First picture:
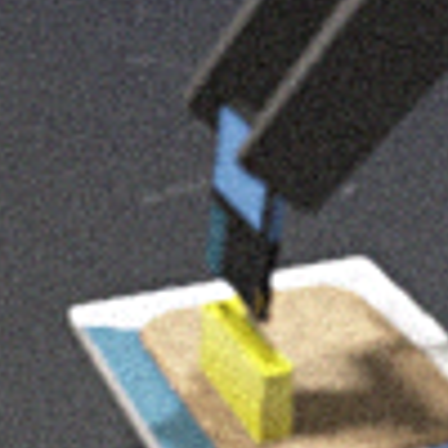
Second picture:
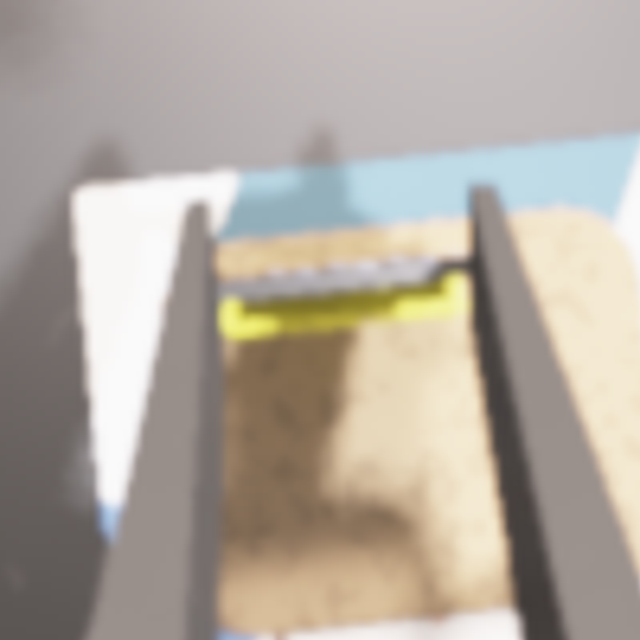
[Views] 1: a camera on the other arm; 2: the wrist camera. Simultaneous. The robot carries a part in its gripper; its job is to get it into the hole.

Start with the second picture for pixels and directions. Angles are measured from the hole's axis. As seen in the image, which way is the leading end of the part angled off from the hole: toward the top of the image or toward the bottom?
top
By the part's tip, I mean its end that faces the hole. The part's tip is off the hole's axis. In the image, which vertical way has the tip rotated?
Up
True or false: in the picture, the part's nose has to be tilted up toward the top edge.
False
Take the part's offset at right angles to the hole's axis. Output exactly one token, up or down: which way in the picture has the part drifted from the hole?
up
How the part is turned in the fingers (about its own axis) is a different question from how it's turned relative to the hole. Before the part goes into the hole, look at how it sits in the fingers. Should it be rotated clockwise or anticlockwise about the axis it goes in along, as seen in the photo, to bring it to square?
It should be rotated clockwise.
